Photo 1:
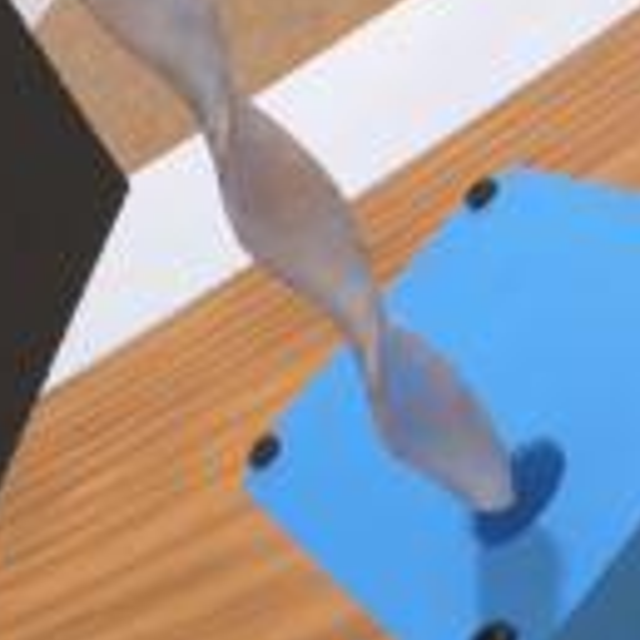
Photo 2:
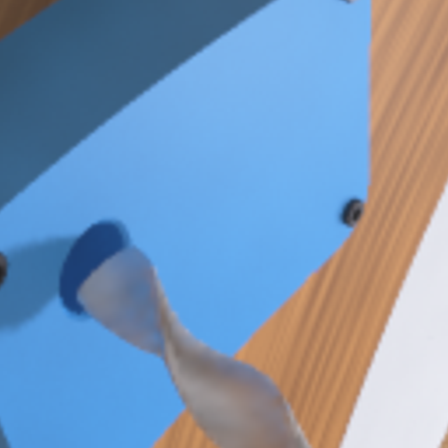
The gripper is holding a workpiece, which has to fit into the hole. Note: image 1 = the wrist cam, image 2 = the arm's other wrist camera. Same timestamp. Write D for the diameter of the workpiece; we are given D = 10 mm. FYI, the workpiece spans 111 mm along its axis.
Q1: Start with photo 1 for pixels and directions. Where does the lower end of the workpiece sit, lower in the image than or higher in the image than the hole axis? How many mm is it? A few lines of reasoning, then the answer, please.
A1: Leading end at [480, 488], hole at [513, 492]
Gap along the axis ≈ 3.5 mm
Pushed straight in, it lands at [505, 508]
Its miss has a component of 17.2 px down in the image
Scale that way ≈ 10.27 px/mm
Offset = 17.2 / 10.27 = 1.7 mm
Answer: lower, 1.7 mm
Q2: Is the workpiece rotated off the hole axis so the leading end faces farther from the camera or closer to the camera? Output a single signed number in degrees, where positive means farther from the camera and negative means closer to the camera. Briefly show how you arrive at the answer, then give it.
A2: If it were straight, the workpiece would be seen about 62° from end-on
It's seen about 53° from end-on
Its back end leans 62 - 53 = 9° closer to the camera, so its leading end points farther from the camera
Answer: 9
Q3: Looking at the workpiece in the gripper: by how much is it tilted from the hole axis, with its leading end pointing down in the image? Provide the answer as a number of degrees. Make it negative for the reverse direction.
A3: 13
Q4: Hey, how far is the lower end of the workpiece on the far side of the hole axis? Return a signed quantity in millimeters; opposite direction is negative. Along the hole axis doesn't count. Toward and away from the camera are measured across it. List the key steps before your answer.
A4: Photo 1: leading end at [480, 488], hole at [513, 492]
Photo 2: leading end at [106, 272], hole at [95, 269]
Let g be the gap along the axis, d the offset away from photo 1's camera, and s the offset downward in photo 1
s ≈ 1.7 mm
In photo 1 it looks 2.6 mm out along the axis: 0.87 g + 0.49 d = 2.6
In photo 2 it looks -0.3 mm across the axis (down is positive): -0.8 d - 0.6 s = -0.3
Solving: g = 3.5 mm, d = -0.9 mm
Answer: -0.9
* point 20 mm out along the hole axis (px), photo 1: [362, 370]
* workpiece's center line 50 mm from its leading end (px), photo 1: [197, 74]
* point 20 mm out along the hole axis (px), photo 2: [206, 325]
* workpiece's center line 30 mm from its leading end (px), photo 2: [257, 425]
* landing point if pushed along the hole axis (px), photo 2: [88, 263]
